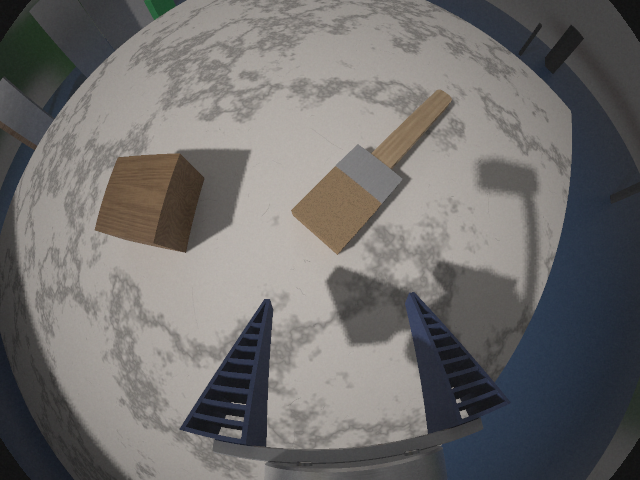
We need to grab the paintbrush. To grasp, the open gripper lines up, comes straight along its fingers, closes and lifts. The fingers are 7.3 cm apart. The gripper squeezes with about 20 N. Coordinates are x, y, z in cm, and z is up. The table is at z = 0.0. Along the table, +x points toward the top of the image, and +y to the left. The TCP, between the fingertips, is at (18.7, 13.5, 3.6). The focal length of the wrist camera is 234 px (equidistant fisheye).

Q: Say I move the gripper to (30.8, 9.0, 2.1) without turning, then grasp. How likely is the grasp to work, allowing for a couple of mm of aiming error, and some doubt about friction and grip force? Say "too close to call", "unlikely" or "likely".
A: unlikely
